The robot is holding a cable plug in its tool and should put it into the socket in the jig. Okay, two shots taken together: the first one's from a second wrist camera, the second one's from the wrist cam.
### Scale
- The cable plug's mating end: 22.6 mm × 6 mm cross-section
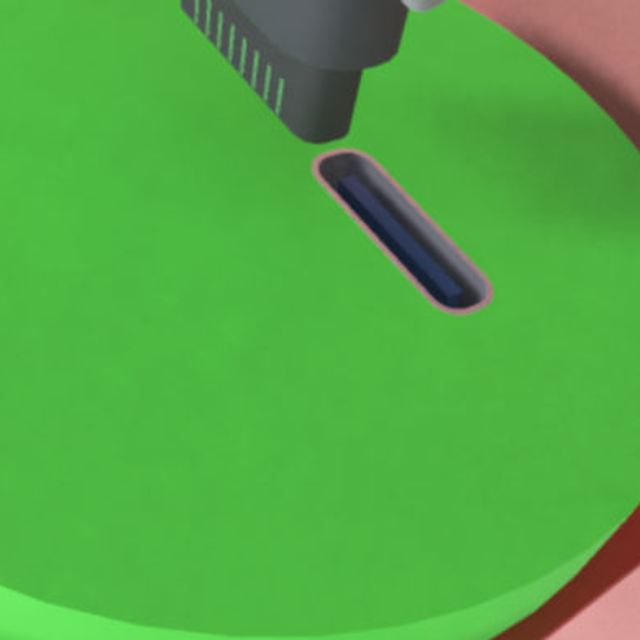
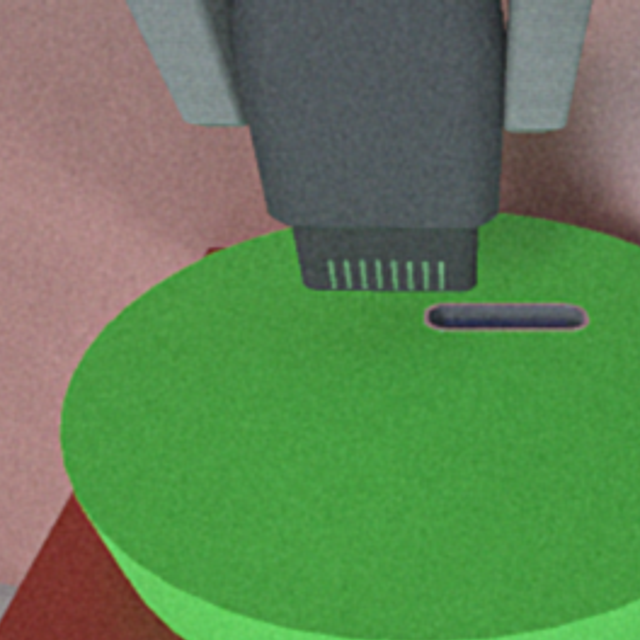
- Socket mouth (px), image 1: (401, 228)
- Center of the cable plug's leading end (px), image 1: (263, 66)
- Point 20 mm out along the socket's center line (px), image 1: (459, 43)
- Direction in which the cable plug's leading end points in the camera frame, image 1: [-0.26, 0.52, 0.82]
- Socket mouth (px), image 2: (506, 316)
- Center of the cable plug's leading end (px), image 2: (390, 281)
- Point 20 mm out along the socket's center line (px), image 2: (515, 164)
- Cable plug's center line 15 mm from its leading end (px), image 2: (379, 148)
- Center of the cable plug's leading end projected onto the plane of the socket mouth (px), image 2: (395, 341)
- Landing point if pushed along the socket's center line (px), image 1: (253, 144)
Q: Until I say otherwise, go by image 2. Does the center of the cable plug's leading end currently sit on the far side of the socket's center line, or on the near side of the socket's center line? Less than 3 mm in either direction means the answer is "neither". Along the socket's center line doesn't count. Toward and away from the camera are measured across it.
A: Near side
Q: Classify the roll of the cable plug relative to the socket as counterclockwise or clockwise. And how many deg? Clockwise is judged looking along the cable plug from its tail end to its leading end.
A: 1° clockwise
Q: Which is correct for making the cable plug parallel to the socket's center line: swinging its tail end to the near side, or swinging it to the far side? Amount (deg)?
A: 0°
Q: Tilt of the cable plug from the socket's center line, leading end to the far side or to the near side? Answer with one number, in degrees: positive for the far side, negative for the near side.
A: 0
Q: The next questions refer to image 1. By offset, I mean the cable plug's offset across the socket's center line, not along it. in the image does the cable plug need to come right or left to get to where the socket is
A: right
